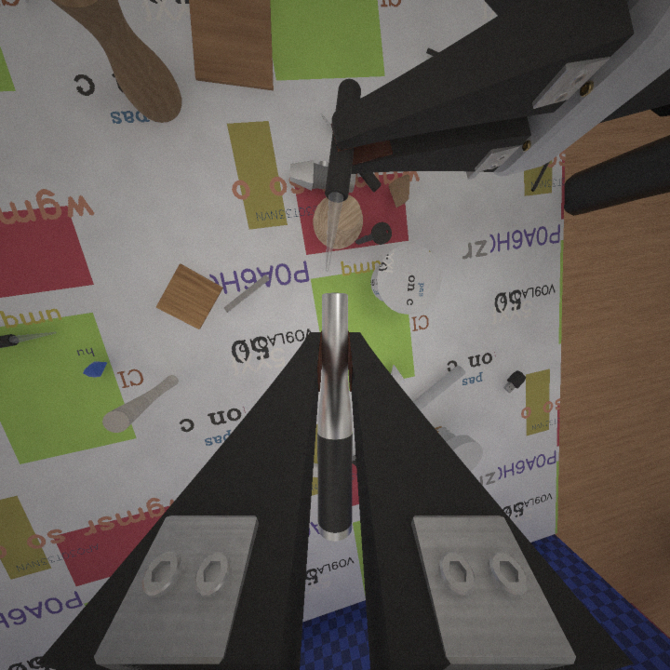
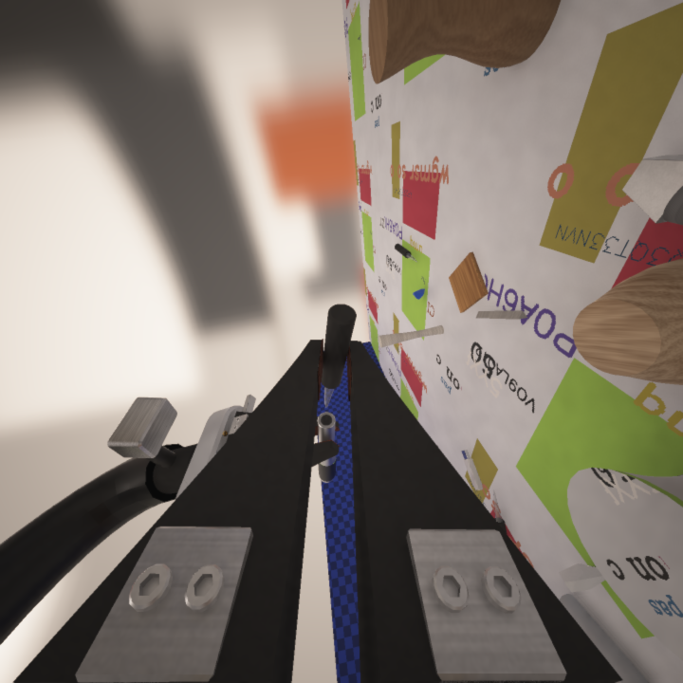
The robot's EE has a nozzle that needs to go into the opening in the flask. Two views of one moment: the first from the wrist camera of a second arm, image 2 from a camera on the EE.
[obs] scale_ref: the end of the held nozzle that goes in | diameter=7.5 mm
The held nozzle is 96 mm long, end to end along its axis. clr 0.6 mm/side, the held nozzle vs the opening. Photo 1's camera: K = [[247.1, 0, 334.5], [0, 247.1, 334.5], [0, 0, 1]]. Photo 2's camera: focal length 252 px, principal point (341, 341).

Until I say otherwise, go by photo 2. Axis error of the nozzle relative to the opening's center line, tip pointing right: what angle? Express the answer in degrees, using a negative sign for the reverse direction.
-4
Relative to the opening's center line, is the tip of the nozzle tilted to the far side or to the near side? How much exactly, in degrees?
7° to the far side
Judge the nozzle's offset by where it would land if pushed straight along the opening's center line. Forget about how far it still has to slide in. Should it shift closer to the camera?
Yes
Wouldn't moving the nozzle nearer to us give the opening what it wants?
Yes
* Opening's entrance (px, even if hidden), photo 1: (334, 294)
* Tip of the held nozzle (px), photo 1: (326, 271)
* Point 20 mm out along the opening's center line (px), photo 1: (334, 254)
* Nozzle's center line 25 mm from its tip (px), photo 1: (333, 222)
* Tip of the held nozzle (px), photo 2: (326, 406)
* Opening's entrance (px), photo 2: (326, 420)
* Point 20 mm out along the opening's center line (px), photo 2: (326, 405)
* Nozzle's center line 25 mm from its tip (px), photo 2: (329, 390)
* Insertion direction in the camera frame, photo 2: [-0.04, 0.70, 0.71]
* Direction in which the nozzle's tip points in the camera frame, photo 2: [-0.12, 0.61, 0.79]
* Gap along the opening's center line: 11.6 mm
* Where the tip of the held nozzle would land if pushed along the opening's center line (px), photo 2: (326, 415)
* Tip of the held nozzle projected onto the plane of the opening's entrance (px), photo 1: (326, 294)
